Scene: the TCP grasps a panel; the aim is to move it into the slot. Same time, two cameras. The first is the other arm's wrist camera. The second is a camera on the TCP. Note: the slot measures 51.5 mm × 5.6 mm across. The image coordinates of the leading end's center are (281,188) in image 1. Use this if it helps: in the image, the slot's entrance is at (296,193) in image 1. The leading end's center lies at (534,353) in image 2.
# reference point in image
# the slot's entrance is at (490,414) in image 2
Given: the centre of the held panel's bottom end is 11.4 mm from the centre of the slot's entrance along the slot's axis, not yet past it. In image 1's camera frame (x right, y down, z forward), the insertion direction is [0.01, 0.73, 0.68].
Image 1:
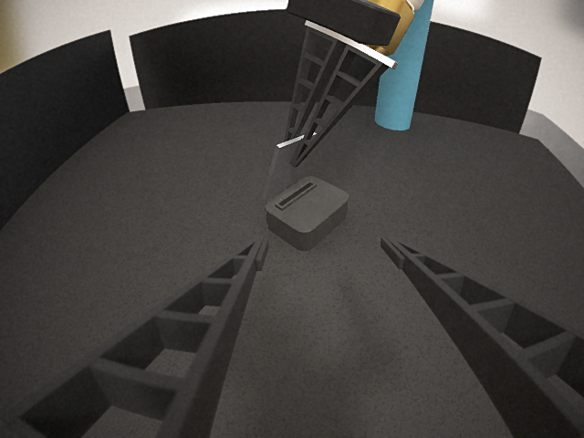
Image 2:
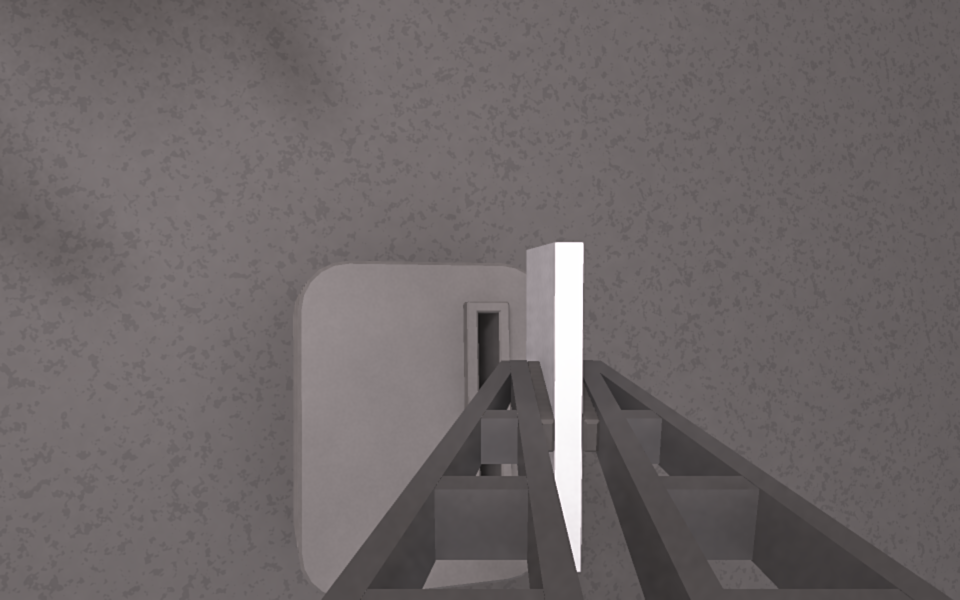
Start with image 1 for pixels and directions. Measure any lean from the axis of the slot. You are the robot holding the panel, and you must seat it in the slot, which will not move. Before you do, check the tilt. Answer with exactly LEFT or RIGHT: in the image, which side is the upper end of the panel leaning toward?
RIGHT
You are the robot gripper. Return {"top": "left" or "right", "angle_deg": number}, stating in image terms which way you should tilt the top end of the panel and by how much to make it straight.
{"top": "left", "angle_deg": 16}
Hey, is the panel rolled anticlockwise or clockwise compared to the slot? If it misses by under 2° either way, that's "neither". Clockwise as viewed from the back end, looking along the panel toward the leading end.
neither
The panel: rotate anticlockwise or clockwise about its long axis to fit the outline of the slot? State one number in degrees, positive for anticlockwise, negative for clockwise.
0
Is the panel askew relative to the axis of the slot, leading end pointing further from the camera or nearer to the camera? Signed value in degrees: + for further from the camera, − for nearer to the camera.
8
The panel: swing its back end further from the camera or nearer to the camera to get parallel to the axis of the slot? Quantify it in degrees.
8° further
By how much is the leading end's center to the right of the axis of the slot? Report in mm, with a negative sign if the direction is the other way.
-16.4
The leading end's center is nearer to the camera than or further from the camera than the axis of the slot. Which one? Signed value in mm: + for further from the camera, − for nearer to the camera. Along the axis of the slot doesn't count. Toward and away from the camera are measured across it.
-5.1
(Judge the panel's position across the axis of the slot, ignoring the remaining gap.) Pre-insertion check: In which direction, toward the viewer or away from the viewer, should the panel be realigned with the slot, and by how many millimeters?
Away from the viewer, 5.1 mm
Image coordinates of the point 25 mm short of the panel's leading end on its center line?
(287,171)
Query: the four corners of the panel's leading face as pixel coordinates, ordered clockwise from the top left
(262,196), (295,178), (298,181), (265,199)
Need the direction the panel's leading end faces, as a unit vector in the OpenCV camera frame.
[-0.27, 0.62, 0.73]
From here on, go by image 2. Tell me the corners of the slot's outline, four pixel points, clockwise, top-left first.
(478,312), (499,312), (502,516), (481,518)
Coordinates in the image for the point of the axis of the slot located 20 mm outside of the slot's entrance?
(517,422)
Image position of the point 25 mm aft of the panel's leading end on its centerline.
(544,369)
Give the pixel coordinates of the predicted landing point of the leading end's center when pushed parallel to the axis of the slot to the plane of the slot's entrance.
(518,353)
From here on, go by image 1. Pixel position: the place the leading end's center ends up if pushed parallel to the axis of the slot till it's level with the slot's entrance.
(281,196)
